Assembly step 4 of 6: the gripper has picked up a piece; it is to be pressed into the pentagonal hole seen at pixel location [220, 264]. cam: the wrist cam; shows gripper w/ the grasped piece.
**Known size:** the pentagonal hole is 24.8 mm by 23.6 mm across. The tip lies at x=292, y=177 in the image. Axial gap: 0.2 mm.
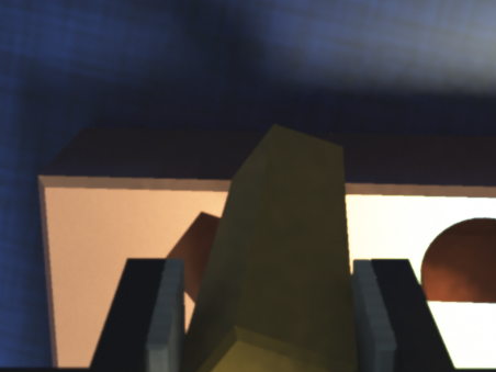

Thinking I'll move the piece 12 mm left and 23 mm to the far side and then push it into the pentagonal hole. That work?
Yes. It's already straight, so go ahead.
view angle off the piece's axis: 20°
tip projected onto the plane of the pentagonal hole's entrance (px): x=292, y=177
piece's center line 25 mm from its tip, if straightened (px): x=287, y=223
